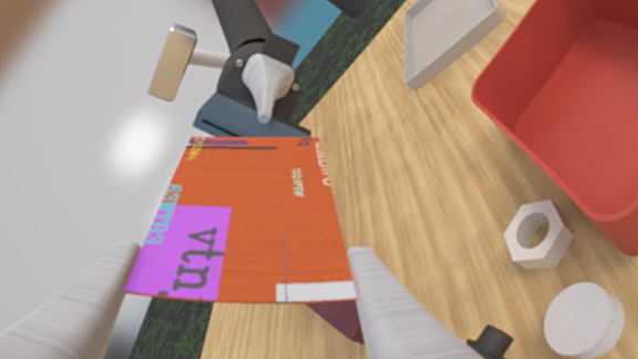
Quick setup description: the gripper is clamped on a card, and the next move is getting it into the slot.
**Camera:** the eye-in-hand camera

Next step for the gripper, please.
Tilt the card's back end 5.8° to the left and 3.7° nearer to the camera, pivoting on its tip. Turn it 24.4° clockwise, as seen from its back end. Shift the card 16 mm further from the camera. Then slide it straight in.
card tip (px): (254, 138)
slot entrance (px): (251, 144)
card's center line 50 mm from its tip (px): (246, 210)
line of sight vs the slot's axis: 23.1°
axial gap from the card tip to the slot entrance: 30 mm
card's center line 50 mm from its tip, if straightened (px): (233, 197)
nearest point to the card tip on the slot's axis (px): (242, 169)
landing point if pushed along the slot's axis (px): (262, 116)
